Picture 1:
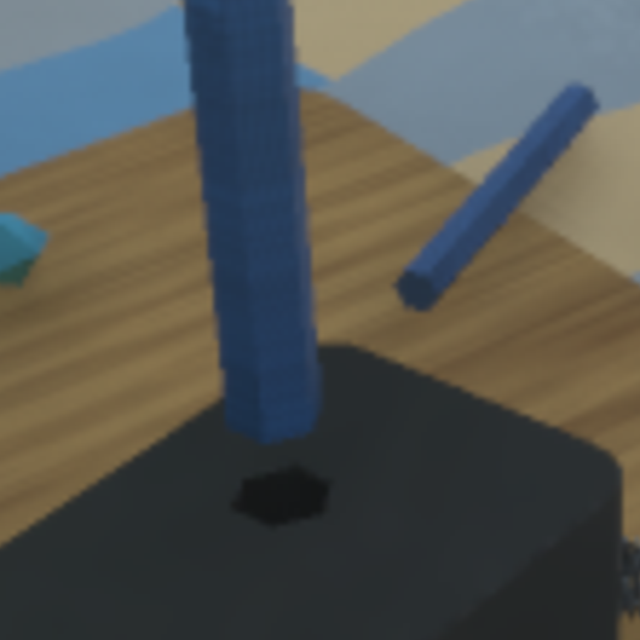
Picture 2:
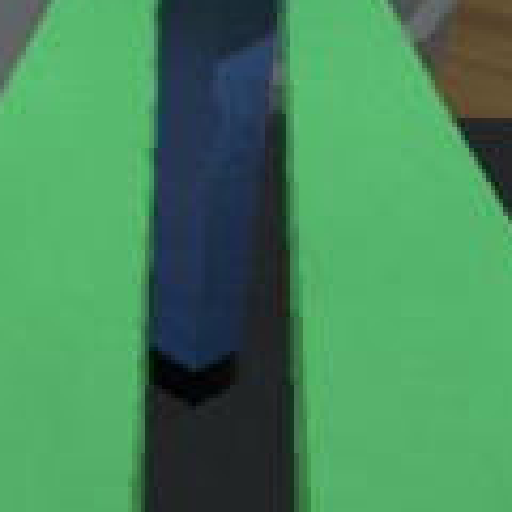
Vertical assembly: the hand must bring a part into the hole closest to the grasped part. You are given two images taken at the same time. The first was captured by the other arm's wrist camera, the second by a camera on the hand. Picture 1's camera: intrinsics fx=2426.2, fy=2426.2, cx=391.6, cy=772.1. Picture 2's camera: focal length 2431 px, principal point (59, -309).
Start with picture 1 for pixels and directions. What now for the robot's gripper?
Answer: It's lined up and straight, so guide it straight in.
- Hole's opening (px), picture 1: (282, 494)
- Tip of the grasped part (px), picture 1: (274, 415)
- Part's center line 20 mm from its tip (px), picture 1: (255, 203)
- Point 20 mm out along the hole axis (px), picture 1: (264, 293)
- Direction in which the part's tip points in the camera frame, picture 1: [0.04, 0.74, 0.67]
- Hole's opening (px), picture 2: (193, 354)
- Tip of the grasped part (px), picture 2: (195, 321)
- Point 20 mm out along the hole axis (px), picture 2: (199, 264)
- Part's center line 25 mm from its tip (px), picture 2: (204, 197)
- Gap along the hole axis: 0.008 m
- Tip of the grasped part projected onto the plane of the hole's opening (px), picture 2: (193, 355)
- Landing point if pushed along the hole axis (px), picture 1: (281, 494)
